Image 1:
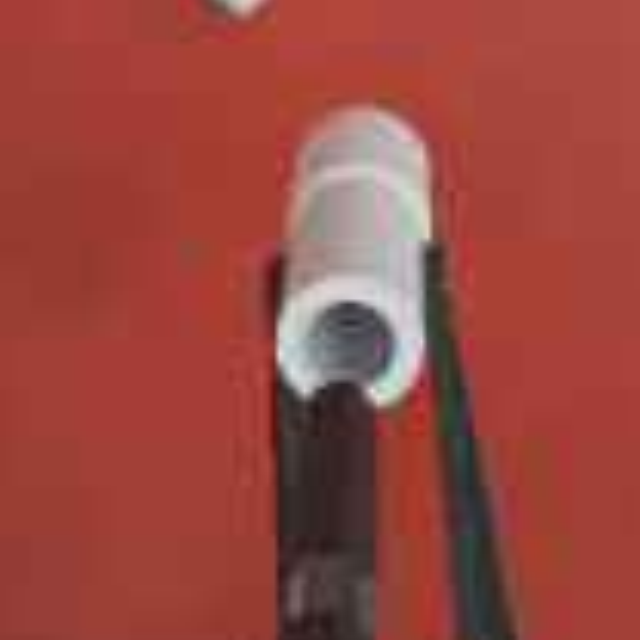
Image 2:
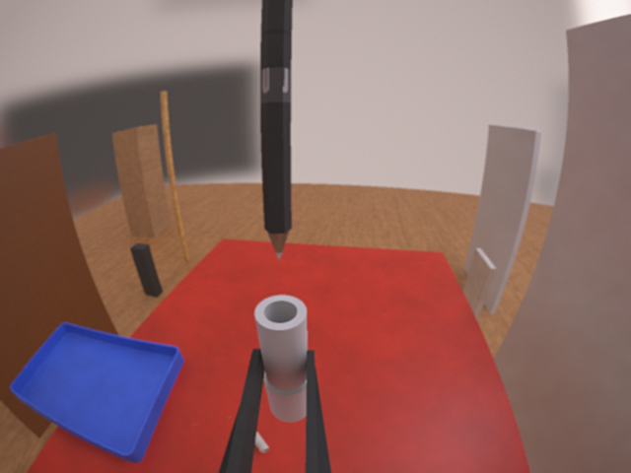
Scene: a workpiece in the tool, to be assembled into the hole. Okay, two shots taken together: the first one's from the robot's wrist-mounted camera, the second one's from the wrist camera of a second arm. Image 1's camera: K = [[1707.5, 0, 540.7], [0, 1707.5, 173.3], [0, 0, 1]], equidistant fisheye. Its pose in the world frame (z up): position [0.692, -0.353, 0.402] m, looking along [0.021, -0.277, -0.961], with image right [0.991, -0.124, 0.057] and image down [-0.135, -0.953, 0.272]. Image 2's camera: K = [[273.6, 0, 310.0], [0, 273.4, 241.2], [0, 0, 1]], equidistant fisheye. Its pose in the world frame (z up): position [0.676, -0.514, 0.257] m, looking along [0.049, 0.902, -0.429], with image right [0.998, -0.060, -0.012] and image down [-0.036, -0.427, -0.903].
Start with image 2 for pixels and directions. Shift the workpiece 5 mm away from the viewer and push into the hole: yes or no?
No. That move goes the wrong way. Shift the workpiece 5 mm toward the viewer. Then slide it straight in.
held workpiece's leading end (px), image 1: (342, 376)
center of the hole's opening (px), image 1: (349, 345)
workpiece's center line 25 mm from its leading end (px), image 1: (336, 466)
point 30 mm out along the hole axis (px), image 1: (341, 449)
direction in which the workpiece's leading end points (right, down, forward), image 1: [-0.08, -0.28, 0.96]
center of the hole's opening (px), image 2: (280, 311)
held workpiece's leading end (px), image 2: (279, 258)
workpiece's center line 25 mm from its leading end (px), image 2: (276, 188)
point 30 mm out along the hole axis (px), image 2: (275, 241)
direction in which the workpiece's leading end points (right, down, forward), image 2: [-0.01, 0.90, 0.44]
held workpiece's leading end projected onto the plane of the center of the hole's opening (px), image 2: (282, 302)
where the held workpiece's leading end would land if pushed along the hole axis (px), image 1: (347, 310)
